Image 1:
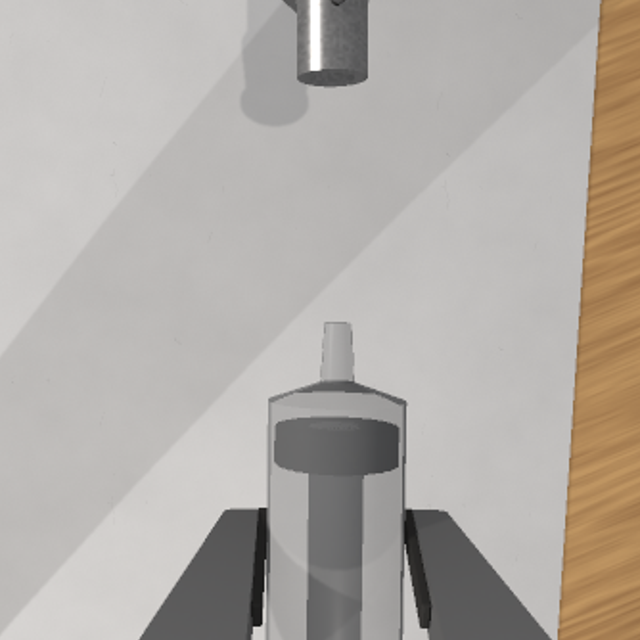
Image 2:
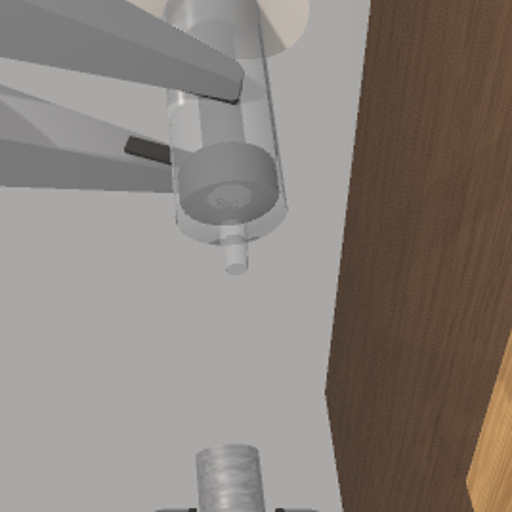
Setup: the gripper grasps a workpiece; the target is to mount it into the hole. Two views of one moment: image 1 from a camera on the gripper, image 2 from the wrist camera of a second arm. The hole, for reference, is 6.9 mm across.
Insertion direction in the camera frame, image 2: [0.08, 0.89, -0.45]
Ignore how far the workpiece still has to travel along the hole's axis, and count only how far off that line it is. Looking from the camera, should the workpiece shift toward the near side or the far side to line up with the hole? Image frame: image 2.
Near side
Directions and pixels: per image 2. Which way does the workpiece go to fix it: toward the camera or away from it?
Toward the camera, 1.9 mm.
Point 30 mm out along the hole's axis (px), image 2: (212, 303)
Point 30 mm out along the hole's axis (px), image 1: (332, 272)
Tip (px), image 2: (237, 269)
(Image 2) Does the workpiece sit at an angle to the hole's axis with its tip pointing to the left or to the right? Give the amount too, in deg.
0°
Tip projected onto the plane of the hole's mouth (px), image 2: (258, 455)
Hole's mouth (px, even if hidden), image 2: (227, 455)
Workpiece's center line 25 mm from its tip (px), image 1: (336, 475)
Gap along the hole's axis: 37.9 mm
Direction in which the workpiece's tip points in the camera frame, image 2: [0.07, 0.89, -0.44]
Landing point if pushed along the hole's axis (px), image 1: (337, 86)
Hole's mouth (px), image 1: (332, 78)
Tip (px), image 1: (338, 322)
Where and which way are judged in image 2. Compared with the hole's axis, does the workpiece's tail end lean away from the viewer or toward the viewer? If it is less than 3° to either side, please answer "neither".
neither
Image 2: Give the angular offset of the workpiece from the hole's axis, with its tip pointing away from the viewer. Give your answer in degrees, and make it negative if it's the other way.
1
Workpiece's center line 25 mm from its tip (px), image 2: (226, 165)
